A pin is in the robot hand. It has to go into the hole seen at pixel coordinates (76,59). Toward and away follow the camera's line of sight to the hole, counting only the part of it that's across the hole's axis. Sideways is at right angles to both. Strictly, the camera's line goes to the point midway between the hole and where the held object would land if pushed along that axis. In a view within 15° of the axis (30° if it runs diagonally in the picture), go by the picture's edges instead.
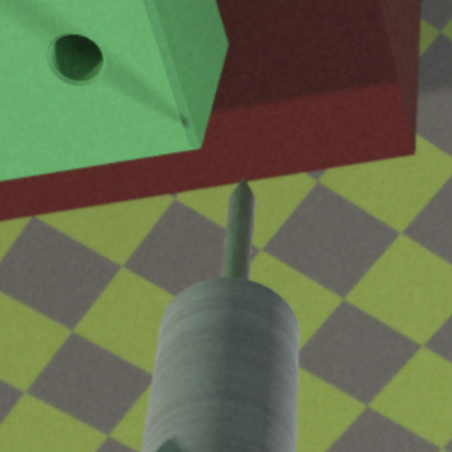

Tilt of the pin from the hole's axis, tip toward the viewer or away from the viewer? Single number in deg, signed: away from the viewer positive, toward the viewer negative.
1
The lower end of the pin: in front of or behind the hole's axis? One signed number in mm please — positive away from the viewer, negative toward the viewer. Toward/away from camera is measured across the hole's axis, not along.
5.2
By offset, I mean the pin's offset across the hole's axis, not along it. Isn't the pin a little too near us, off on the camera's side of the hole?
No
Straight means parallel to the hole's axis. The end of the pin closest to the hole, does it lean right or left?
It leans left.
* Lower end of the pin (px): (244, 180)
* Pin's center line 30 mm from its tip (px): (226, 379)
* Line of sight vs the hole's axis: 29°
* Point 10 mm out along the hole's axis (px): (53, 112)
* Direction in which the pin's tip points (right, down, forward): [-0.10, -0.55, 0.83]
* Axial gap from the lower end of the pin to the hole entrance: 2.5 mm
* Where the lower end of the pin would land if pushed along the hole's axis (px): (247, 166)
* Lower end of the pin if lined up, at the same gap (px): (70, 72)
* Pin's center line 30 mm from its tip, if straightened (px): (201, 381)
